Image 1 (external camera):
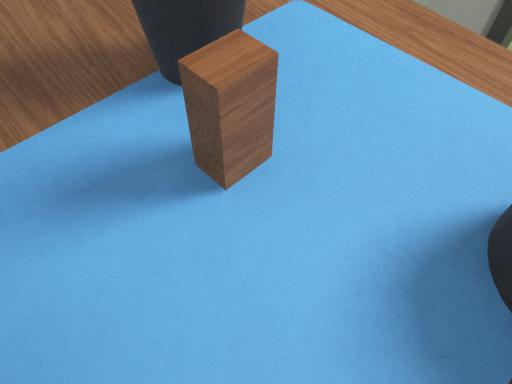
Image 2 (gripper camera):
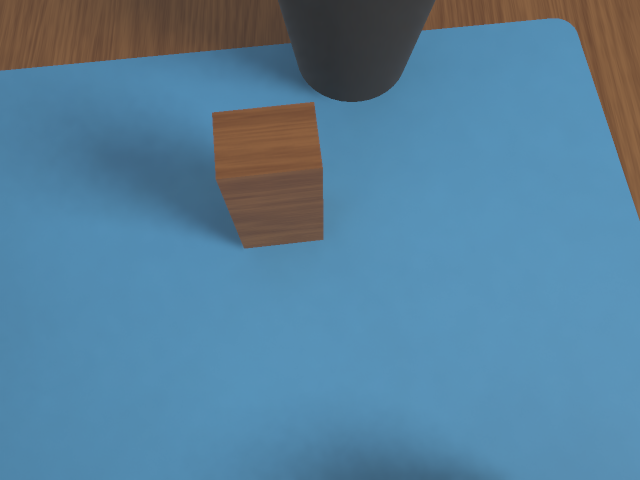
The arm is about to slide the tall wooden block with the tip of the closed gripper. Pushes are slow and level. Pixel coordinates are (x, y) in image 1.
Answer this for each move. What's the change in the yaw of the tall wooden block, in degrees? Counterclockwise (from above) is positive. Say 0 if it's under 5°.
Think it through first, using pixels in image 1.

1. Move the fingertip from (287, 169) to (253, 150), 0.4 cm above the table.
Center of mass: (231, 115)
Looking along the push, its line passes 1.1 cm right of the center of mass.
Pushing on the right turns it counterclockwise.
Answer: 15
